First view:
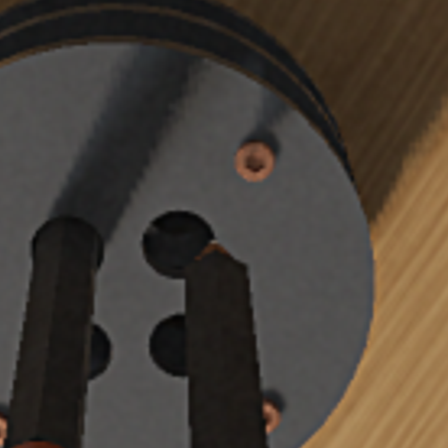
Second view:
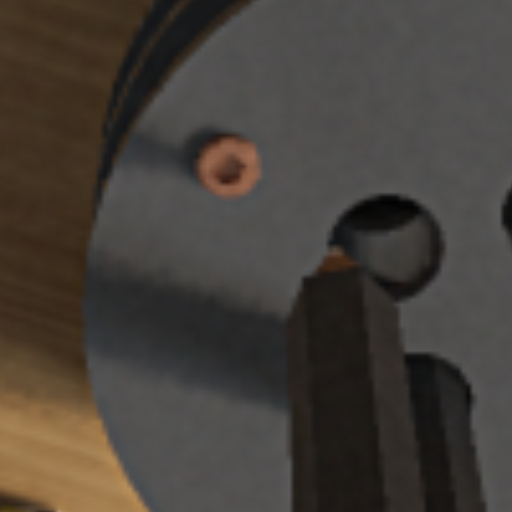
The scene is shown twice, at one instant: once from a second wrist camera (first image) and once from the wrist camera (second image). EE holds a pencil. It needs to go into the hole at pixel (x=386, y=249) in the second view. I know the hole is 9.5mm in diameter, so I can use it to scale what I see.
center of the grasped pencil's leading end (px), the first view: [213, 243]
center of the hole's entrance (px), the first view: [178, 245]
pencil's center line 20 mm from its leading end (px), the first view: [218, 313]
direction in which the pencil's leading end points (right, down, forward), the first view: [-0.01, -0.51, 0.86]
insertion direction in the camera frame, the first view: [-0.01, -0.51, 0.86]
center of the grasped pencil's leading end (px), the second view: [335, 252]
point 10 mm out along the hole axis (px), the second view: [392, 300]
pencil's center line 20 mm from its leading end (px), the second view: [345, 364]
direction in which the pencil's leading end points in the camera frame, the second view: [-0.01, -0.51, 0.86]
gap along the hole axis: 8.8 mm
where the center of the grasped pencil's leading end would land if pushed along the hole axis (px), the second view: [331, 209]
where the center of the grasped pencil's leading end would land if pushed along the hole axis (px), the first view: [211, 216]

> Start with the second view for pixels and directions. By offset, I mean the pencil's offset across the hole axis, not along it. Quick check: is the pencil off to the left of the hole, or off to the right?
It's off to the left.

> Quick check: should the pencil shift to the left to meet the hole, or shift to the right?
It should shift to the right.

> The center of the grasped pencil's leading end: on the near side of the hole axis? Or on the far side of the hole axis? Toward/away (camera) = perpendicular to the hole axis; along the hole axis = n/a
near side

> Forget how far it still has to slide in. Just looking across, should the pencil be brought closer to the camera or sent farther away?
farther away

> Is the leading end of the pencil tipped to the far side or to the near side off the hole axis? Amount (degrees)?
0°
